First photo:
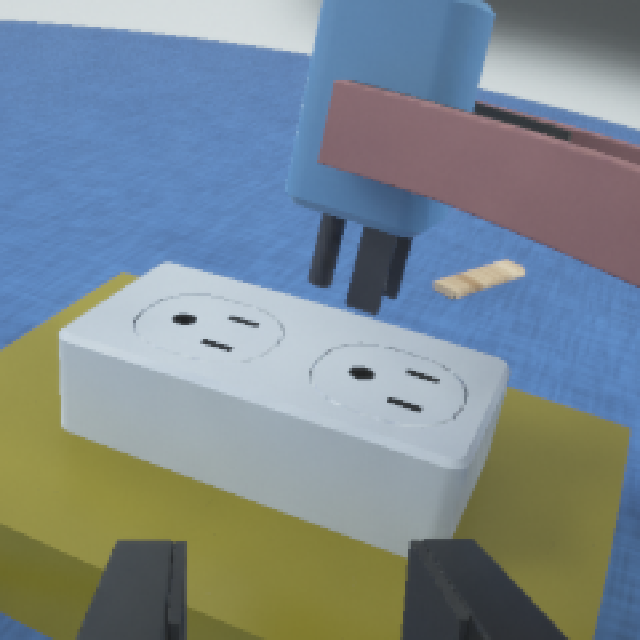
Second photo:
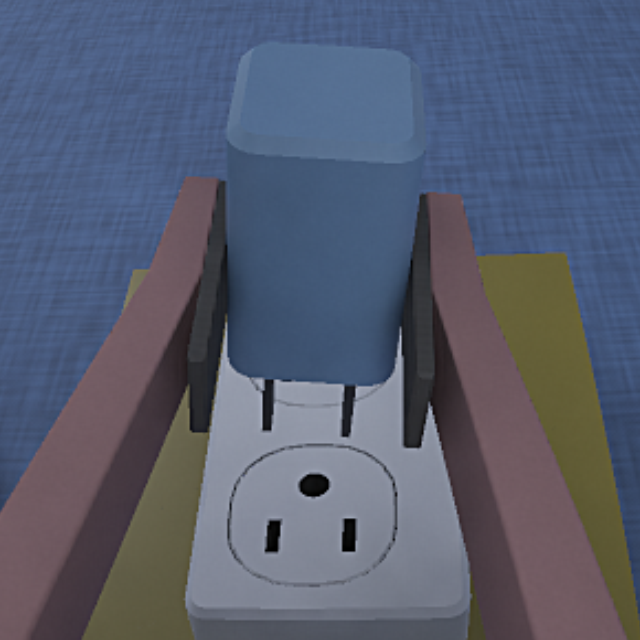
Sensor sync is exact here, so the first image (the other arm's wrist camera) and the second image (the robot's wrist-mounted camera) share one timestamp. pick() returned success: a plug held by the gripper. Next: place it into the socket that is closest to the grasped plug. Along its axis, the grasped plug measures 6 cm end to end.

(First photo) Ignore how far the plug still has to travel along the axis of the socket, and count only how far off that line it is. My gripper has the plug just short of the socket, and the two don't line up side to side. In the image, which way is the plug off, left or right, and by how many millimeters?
Left, 11.1 mm
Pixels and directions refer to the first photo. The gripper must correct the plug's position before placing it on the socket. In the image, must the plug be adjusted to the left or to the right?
To the right
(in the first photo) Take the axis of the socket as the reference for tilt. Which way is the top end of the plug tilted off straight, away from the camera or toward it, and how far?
Away from the camera, 6 degrees
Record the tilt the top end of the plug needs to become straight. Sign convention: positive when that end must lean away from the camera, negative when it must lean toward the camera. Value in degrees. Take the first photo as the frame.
-6°
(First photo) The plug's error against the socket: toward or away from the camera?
Away
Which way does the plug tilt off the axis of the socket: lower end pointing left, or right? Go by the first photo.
Left
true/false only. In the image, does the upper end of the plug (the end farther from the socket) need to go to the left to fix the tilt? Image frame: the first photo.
true
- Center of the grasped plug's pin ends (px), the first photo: (347, 293)
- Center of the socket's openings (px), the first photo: (389, 382)
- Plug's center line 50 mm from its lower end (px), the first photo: (405, 37)
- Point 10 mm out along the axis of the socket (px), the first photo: (398, 337)
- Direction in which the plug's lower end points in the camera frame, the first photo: [-0.16, 0.85, 0.50]
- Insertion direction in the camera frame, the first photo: [-0.05, 0.81, 0.58]
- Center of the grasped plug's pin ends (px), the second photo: (308, 397)
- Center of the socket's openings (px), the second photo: (312, 511)
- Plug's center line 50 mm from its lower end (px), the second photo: (325, 150)
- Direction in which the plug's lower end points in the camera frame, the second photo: [0.01, 0.74, 0.67]
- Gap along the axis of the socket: 15.9 mm
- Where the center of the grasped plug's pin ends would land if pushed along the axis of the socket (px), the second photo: (315, 461)
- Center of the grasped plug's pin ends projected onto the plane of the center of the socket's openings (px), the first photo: (336, 365)
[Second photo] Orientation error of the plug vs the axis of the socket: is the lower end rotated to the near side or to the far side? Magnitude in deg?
Far side, 4 deg
